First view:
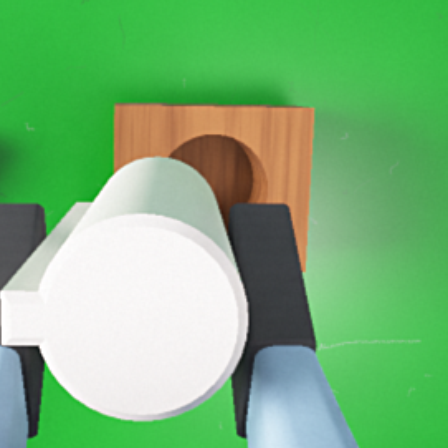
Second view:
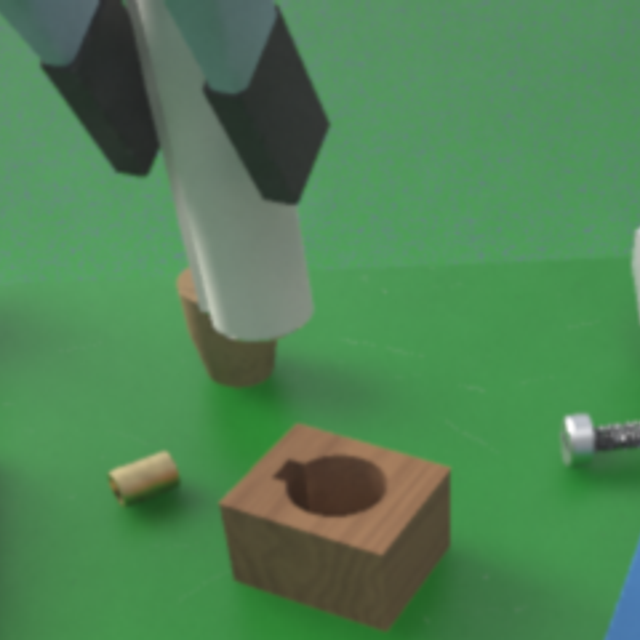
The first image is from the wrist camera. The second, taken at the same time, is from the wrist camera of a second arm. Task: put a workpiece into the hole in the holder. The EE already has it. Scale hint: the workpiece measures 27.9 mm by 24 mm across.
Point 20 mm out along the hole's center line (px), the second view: x=330, y=418
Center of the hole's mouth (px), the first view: x=212, y=190
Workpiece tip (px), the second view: x=264, y=319
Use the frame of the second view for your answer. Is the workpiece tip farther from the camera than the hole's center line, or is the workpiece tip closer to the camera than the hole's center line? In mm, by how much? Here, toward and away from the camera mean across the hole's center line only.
Farther, 8.3 mm
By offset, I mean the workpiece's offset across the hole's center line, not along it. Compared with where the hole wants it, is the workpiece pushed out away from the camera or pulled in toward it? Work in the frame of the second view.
Pushed out
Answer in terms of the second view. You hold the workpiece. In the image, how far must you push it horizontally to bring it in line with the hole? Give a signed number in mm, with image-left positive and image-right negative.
-13.3 mm
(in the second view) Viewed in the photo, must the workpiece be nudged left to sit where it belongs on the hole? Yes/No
No
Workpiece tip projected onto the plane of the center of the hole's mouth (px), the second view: x=284, y=470
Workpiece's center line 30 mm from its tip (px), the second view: x=237, y=185
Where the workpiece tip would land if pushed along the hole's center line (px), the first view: x=148, y=191
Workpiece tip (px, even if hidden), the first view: x=157, y=217
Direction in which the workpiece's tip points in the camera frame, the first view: [0.04, -0.20, 0.98]
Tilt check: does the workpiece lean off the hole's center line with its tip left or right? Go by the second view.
Right
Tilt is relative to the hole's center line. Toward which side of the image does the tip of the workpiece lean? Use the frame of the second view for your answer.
Right
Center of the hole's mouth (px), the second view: x=336, y=485
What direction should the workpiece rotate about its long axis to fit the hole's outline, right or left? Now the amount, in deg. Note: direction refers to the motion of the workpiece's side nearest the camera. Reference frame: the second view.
Left, 0.9°
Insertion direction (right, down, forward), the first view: [-0.03, -0.20, 0.98]
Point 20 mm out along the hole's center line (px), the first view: x=222, y=201
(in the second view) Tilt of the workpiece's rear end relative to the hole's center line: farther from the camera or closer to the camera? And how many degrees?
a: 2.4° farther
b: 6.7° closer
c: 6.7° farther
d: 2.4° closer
a
